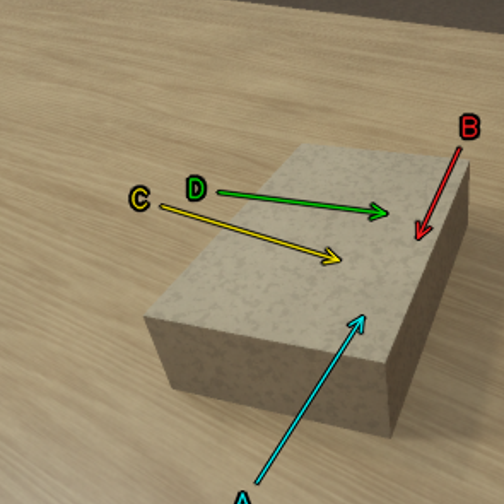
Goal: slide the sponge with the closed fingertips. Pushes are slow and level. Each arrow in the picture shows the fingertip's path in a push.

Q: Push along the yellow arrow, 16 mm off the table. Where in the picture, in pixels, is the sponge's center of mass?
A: [337, 261]

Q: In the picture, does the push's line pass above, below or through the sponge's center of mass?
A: Through it

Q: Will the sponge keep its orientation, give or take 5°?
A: Yes
